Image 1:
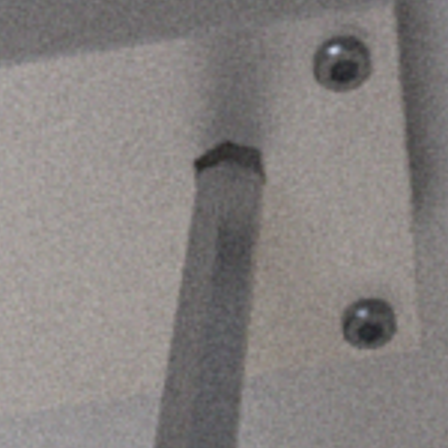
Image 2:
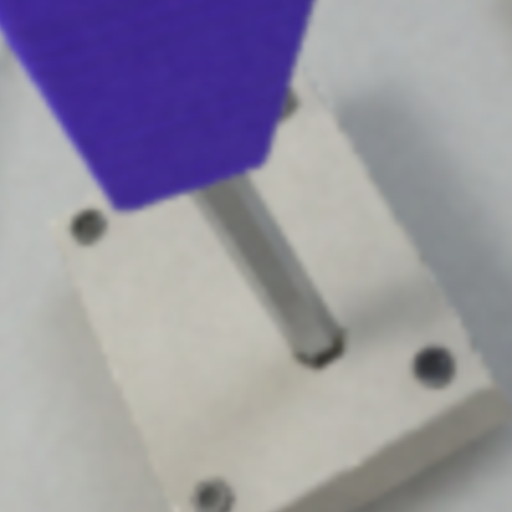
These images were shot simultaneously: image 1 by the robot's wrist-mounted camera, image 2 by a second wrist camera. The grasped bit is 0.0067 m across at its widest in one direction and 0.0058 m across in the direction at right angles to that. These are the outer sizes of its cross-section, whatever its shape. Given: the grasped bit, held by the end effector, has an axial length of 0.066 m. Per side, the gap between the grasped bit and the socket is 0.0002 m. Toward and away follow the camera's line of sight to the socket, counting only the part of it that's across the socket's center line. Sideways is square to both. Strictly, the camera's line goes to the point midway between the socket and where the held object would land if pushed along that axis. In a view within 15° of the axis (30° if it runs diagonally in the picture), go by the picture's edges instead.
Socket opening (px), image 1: [229, 172]
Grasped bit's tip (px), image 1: [231, 186]
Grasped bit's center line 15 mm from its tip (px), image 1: [214, 306]
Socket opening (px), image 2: [319, 343]
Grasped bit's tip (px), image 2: [314, 337]
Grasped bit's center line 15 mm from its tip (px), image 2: [267, 262]
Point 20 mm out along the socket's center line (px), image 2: [259, 276]
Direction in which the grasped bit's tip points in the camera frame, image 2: [0.36, 0.45, 0.81]
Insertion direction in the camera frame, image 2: [0.34, 0.24, 0.91]
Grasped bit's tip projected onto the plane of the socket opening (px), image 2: [319, 342]
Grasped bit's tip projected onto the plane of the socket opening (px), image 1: [228, 172]
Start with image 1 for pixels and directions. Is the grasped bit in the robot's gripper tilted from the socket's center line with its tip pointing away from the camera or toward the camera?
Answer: Away
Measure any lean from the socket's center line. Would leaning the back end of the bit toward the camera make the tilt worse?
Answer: Yes
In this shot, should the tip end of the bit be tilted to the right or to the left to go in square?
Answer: It should be tilted to the left.
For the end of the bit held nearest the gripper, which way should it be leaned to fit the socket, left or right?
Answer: right
